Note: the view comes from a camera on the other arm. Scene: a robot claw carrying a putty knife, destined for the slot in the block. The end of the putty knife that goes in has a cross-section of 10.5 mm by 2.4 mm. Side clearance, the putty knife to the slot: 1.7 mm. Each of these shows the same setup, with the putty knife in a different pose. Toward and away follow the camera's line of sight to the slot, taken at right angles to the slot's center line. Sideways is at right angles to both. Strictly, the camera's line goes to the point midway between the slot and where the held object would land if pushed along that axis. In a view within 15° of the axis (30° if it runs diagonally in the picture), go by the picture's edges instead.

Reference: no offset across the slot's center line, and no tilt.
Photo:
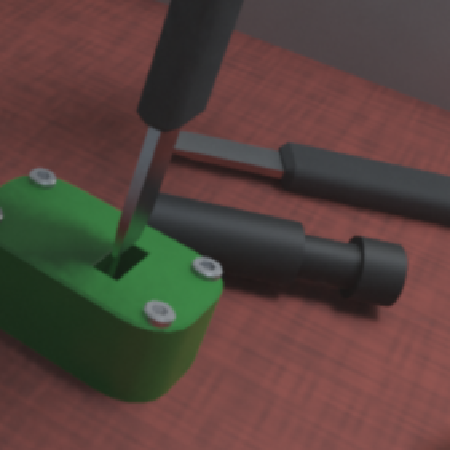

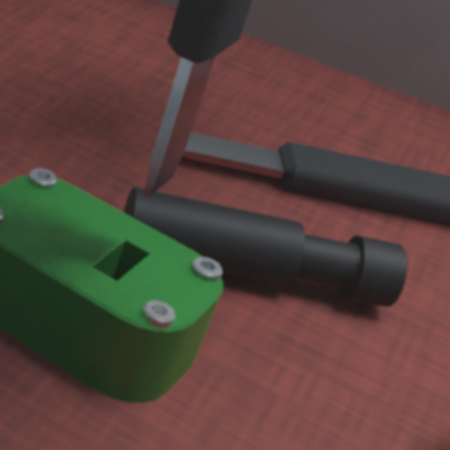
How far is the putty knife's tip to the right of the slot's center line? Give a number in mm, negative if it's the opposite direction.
2.3

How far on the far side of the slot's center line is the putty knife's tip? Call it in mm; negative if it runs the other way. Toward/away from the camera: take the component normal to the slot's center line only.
1.1
